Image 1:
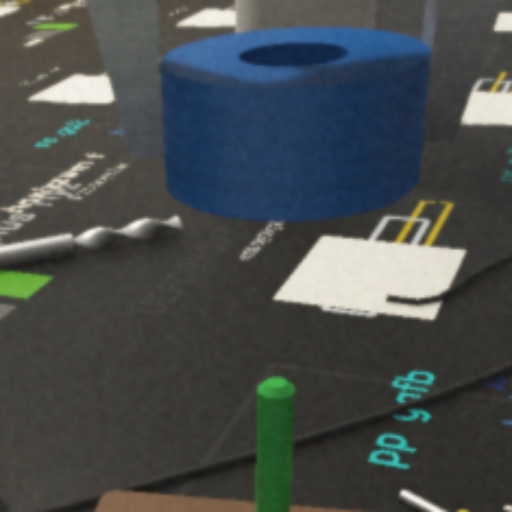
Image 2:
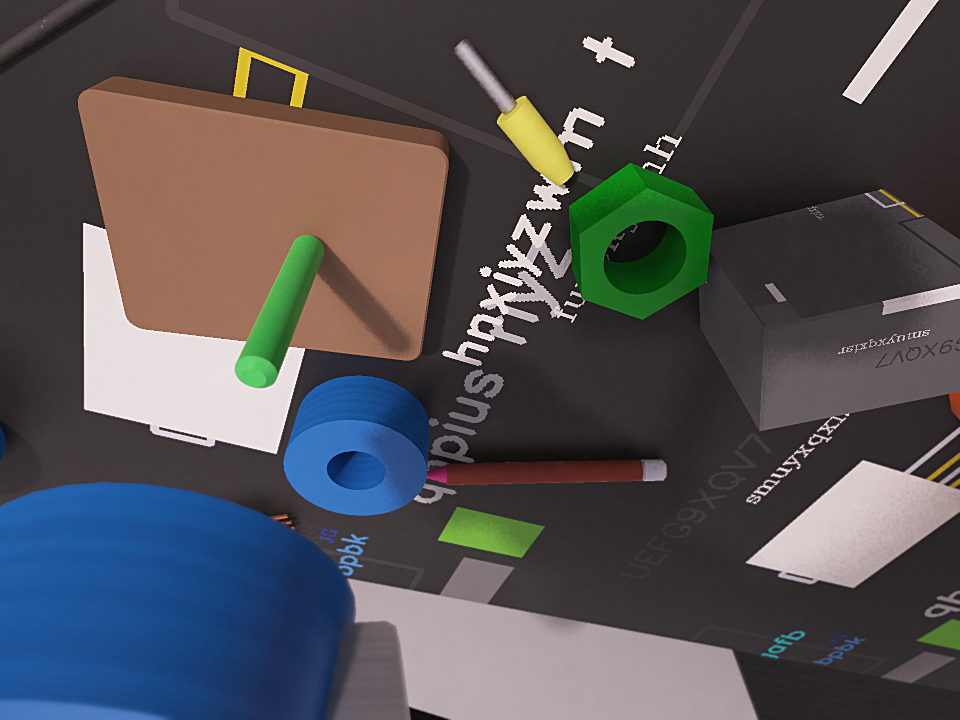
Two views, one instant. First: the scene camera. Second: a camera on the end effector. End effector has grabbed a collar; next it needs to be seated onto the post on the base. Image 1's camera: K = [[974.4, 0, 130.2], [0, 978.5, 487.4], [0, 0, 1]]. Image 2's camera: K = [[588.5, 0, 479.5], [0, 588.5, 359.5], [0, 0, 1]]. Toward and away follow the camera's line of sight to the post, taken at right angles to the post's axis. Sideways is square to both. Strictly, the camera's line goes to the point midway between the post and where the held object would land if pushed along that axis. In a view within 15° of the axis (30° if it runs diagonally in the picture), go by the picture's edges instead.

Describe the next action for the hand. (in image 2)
It's lined up and straight, so guide it straight on.
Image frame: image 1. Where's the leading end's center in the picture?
(289, 178)
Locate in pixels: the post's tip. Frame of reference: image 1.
(276, 382)
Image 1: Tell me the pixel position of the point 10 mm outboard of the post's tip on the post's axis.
(277, 338)
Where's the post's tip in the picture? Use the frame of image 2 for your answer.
(253, 378)
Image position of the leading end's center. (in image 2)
(174, 598)
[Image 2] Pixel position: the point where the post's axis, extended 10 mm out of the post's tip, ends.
(237, 416)
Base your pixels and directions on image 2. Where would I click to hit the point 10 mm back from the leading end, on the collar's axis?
(140, 683)
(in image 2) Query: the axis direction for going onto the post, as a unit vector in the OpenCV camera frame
[-0.03, -0.61, 0.79]
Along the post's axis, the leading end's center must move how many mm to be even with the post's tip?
42.0 mm
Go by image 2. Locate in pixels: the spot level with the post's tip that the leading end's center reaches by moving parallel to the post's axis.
(262, 381)
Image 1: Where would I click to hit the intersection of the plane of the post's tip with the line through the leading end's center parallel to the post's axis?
(283, 384)
